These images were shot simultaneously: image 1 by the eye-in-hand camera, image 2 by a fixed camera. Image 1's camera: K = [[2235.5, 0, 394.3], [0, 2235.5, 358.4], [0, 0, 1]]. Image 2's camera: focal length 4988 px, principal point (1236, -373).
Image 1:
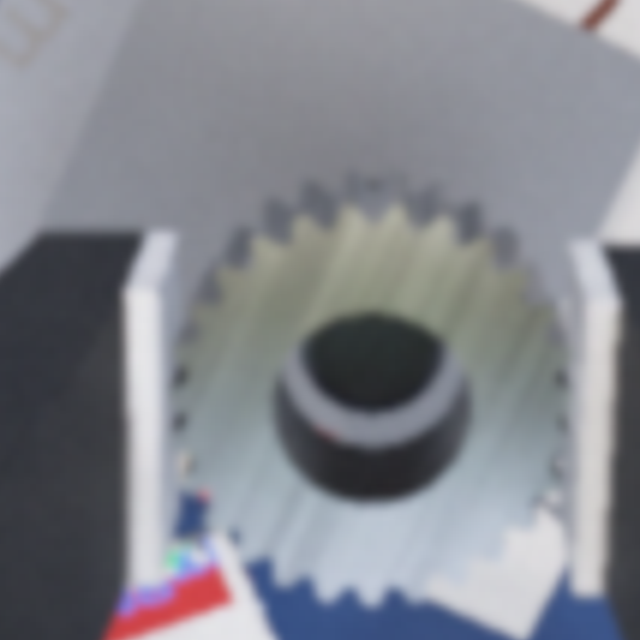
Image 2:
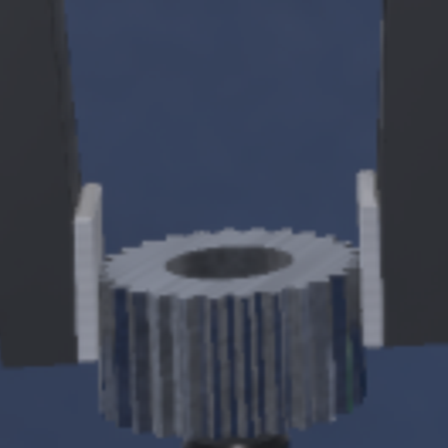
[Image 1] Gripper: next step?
It's lined up and straight, so guide it straight on.
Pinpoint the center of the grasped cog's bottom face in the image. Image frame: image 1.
(373, 356)
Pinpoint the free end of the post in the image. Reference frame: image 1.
(372, 345)
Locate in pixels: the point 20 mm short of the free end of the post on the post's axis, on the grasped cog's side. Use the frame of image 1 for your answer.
(371, 405)
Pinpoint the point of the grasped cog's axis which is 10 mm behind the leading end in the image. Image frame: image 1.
(372, 386)
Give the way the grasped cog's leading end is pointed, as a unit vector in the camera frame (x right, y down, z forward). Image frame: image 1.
[-0.01, -0.24, 0.97]
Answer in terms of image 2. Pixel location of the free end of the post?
(235, 432)
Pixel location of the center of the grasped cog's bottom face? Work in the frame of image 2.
(233, 400)
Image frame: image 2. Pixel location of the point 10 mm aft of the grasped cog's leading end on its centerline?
(231, 320)
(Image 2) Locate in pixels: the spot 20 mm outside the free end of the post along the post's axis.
(230, 272)
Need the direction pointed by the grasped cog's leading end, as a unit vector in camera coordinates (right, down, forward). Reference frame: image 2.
[0.00, 0.99, 0.14]
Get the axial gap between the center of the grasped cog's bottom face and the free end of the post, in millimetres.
3.9
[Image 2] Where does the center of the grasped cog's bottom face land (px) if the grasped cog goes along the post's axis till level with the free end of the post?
(235, 432)
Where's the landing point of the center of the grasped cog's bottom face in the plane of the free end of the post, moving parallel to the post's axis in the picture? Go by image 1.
(373, 346)
